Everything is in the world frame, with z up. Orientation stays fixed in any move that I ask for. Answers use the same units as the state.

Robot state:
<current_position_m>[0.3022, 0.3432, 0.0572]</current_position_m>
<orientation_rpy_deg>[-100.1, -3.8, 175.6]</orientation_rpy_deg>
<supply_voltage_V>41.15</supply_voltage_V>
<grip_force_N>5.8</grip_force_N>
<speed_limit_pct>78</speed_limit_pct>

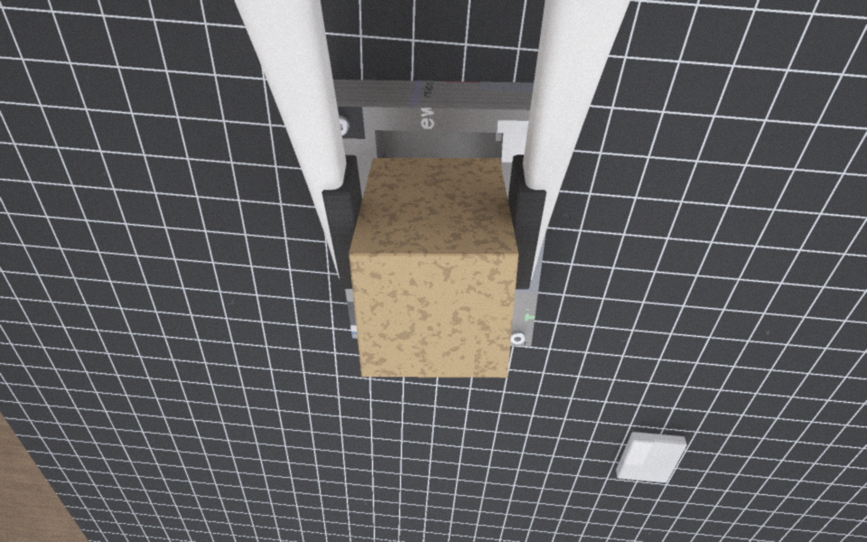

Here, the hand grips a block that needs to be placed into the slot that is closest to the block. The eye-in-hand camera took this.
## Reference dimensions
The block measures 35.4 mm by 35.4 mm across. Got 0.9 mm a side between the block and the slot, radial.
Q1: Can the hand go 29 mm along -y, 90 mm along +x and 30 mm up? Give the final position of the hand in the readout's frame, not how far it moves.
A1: [0.3922, 0.3142, 0.0872]
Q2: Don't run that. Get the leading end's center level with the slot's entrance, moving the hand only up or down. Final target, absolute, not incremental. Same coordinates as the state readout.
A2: [0.3022, 0.3432, 0.0458]
